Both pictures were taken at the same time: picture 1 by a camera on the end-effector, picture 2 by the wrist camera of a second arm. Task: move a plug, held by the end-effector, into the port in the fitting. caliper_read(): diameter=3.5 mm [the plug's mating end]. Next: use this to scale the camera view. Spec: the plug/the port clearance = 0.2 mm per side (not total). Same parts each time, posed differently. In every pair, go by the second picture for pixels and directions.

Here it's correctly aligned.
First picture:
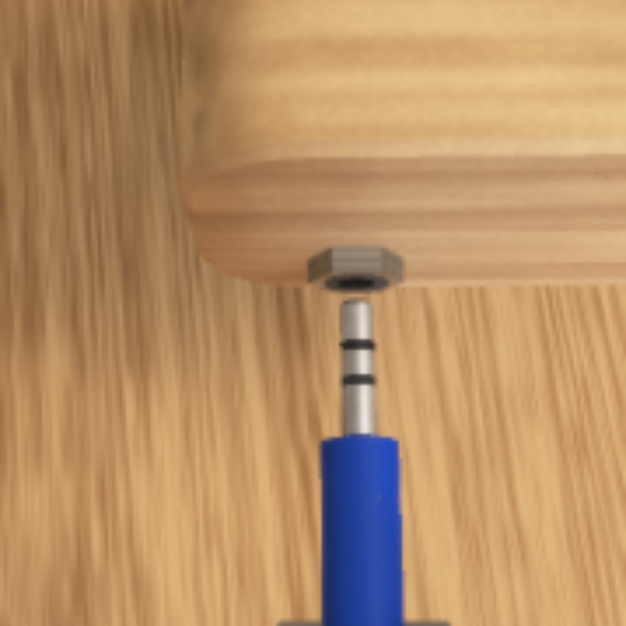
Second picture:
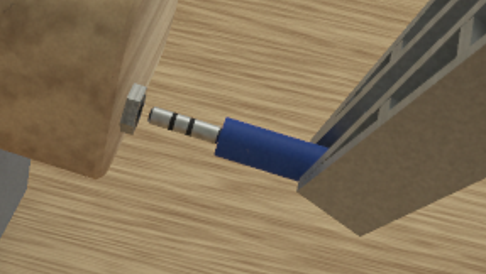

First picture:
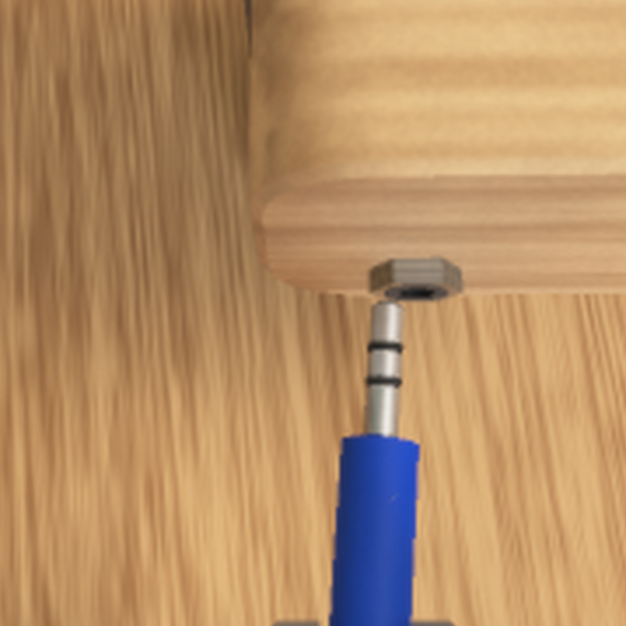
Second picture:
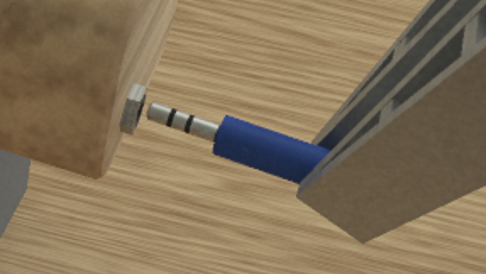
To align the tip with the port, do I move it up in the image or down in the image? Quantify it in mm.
down, 1 mm
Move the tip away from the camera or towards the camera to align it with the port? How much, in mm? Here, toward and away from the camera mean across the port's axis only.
away, 5 mm
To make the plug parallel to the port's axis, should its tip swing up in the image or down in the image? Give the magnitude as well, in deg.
down, 2 deg
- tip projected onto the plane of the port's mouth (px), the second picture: x=138, y=106
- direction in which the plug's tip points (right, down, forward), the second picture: [-0.91, -0.34, 0.24]

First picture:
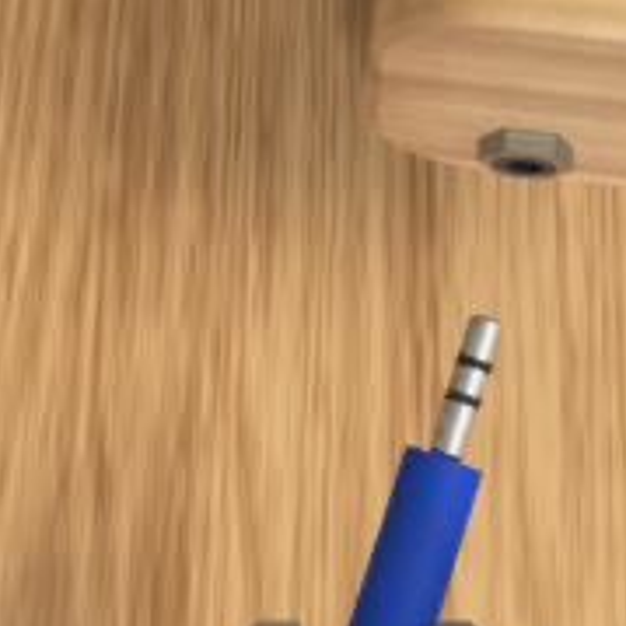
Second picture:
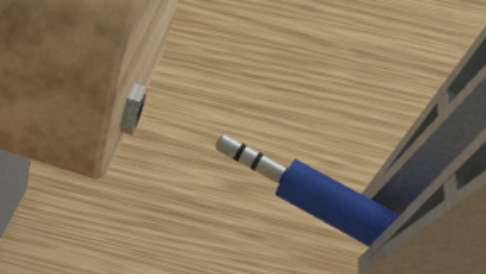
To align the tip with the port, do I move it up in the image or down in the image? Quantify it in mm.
up, 1 mm
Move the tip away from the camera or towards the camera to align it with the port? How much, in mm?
away, 2 mm
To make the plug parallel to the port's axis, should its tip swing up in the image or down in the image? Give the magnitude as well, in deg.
down, 11 deg
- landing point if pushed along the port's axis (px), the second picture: x=137, y=115
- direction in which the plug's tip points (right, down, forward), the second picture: [-0.84, -0.48, 0.25]

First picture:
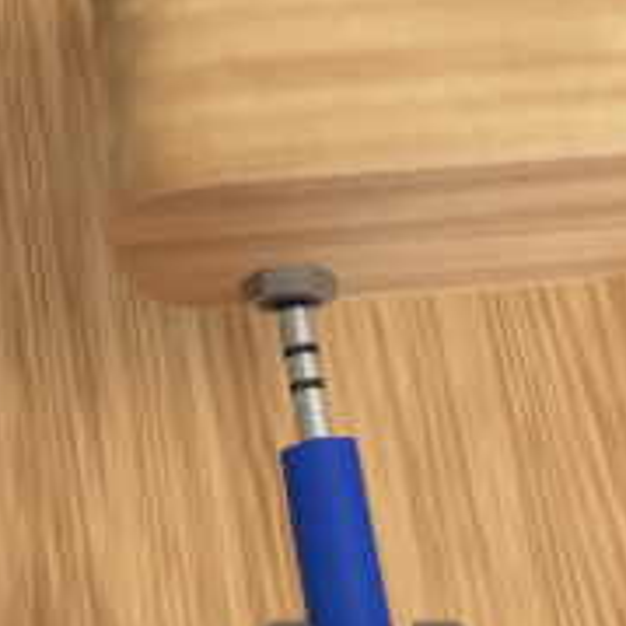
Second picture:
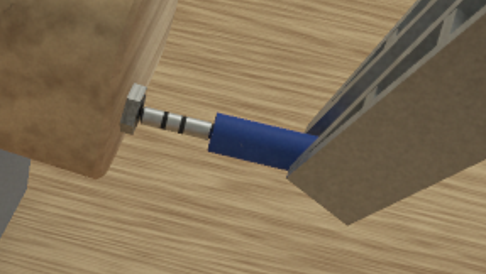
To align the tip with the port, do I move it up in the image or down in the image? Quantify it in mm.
up, 1 mm
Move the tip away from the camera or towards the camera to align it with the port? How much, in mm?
towards, 1 mm
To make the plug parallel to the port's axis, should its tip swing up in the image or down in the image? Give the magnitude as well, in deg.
up, 4 deg
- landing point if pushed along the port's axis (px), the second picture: x=139, y=114
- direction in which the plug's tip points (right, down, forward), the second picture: [-0.97, -0.24, 0.09]

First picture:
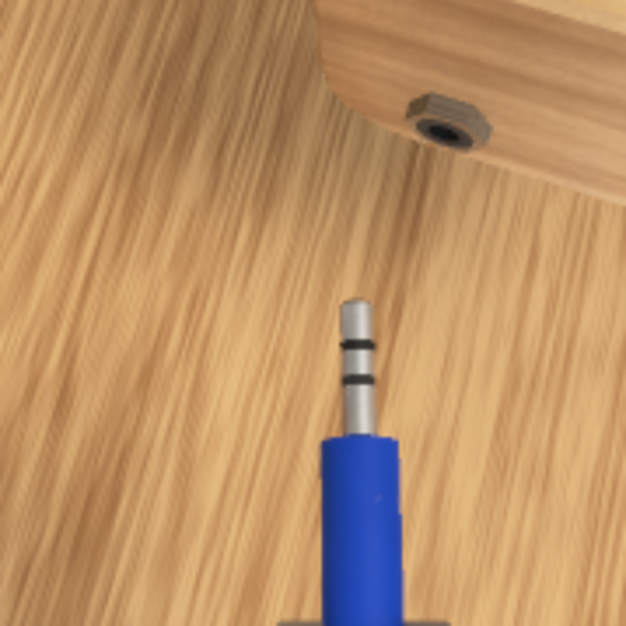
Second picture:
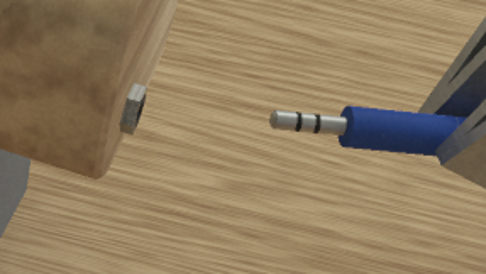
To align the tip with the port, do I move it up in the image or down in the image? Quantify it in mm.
down, 6 mm
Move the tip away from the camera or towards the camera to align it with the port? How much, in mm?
away, 7 mm
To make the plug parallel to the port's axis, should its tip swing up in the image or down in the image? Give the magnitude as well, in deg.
up, 11 deg
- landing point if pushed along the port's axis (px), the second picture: x=145, y=80
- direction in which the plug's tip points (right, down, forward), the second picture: [-0.99, -0.09, -0.12]

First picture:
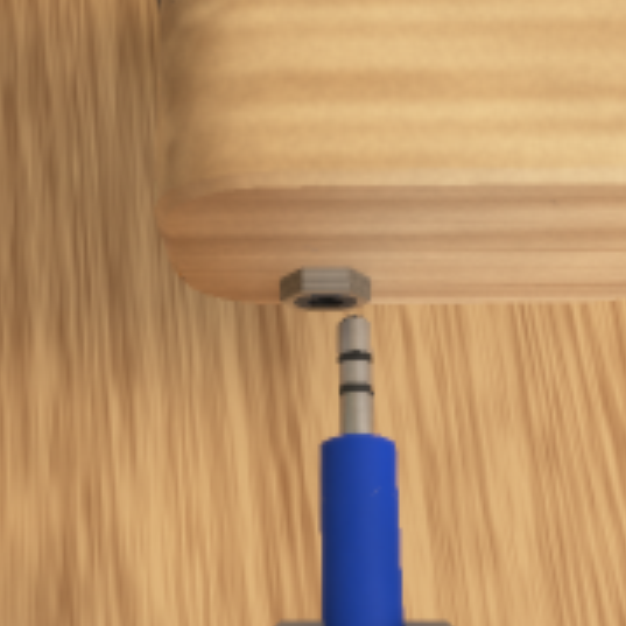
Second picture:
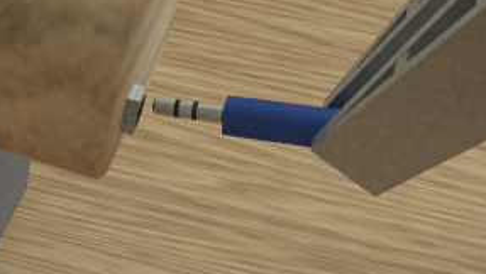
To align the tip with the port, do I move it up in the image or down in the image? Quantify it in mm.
down, 2 mm
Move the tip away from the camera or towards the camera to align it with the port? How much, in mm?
towards, 2 mm
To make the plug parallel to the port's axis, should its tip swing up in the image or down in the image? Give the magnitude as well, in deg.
up, 9 deg
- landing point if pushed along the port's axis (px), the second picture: x=144, y=102
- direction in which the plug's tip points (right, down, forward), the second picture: [-0.94, -0.15, 0.29]
